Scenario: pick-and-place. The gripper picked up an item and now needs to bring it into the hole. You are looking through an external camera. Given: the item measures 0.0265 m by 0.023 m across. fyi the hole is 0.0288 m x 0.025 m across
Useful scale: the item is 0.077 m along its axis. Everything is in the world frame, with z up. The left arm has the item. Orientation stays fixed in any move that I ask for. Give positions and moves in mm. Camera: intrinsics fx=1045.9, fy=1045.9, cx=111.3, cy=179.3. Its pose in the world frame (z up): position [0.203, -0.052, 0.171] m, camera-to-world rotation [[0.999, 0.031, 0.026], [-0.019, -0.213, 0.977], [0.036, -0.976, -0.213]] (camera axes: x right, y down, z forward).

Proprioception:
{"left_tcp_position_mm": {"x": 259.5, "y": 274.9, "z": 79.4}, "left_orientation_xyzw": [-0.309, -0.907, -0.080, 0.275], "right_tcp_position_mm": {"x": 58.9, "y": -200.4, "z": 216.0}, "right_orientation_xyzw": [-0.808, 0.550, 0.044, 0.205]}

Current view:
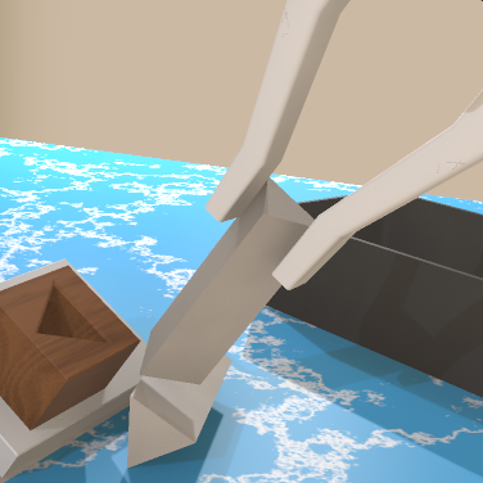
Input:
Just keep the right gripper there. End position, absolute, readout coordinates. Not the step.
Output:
{"x": 58.9, "y": -200.4, "z": 216.0}
